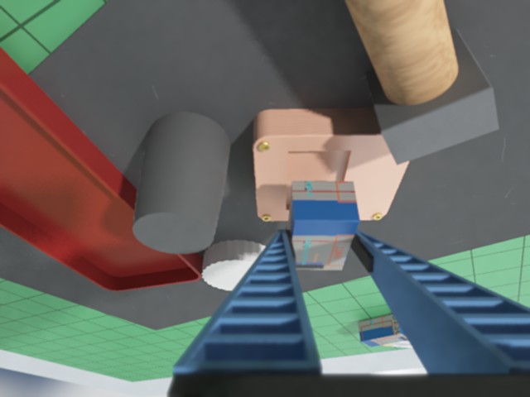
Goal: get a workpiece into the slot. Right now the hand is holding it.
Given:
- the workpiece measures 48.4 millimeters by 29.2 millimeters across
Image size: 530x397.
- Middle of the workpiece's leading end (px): (316, 209)
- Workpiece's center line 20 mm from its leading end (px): (319, 242)
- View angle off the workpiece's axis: 55°
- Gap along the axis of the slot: 15.3 mm
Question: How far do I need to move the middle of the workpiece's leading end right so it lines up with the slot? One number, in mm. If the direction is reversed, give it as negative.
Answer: 0.7
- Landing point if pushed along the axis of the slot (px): (314, 187)
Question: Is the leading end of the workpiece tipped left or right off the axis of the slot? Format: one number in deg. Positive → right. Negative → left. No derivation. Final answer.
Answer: 1
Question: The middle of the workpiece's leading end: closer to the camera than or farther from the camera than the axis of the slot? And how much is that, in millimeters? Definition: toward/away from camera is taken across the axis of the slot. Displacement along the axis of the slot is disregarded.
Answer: Farther, 3.2 mm
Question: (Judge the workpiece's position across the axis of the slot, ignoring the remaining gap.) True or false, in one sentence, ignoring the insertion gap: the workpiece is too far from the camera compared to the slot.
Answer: True, it is too far from the camera.
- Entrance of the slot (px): (315, 183)
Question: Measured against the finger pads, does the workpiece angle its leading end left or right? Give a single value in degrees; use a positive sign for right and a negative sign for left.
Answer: 1
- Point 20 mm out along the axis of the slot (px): (318, 213)
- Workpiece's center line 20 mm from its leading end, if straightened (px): (320, 242)
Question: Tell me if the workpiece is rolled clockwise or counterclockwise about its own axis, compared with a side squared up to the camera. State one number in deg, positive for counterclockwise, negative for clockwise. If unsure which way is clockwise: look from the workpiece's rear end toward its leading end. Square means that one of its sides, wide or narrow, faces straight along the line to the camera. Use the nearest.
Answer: -9
